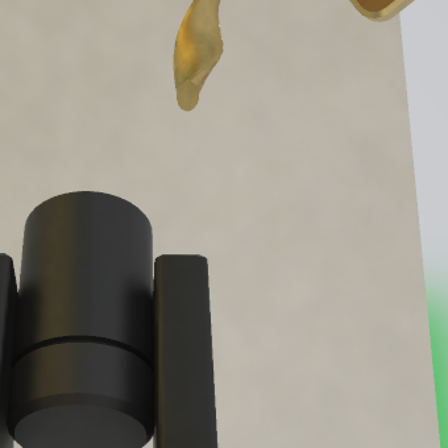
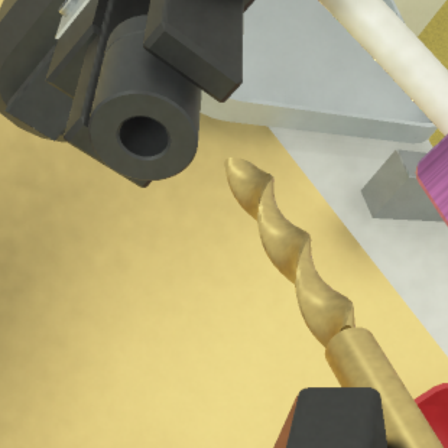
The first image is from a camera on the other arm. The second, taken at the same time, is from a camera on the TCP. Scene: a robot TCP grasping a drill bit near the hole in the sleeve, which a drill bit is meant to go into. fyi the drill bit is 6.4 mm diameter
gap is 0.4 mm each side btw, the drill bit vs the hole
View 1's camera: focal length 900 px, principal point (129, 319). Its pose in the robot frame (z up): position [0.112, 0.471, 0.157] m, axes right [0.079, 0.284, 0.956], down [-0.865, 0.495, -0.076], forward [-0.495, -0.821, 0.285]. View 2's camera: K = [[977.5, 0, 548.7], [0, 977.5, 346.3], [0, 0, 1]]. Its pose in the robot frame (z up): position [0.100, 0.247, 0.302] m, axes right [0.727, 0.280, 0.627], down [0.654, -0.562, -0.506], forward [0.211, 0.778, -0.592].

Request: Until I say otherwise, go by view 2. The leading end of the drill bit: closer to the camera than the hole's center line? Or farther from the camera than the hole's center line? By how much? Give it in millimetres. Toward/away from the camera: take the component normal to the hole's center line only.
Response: 5.7 mm closer

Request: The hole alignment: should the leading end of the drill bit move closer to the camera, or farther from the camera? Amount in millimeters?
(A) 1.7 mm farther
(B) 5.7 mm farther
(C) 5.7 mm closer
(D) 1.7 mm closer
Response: B

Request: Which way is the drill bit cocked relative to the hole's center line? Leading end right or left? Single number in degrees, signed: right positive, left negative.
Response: -16

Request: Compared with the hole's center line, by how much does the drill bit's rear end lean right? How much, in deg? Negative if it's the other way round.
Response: 16

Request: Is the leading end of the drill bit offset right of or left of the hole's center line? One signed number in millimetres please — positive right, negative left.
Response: 14.8

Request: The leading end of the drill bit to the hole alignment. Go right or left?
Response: Left
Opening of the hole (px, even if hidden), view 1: (88, 232)
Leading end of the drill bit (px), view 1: (187, 96)
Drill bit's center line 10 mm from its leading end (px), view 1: (201, 35)
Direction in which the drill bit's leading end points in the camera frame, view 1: [-0.21, 0.91, -0.37]
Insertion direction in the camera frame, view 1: [0.00, 0.83, -0.56]
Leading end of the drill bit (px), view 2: (243, 168)
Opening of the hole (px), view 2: (143, 138)
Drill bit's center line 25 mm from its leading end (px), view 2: (297, 259)
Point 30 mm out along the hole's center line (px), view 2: (127, 249)
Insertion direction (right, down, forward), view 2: [-0.22, -0.66, 0.72]
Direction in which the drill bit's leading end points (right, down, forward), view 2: [-0.49, -0.61, 0.63]
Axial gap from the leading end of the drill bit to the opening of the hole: 14.6 mm
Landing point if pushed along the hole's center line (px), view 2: (243, 121)
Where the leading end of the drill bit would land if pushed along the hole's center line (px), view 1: (191, 181)

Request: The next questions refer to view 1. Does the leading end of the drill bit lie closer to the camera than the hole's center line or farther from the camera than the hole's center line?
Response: Closer
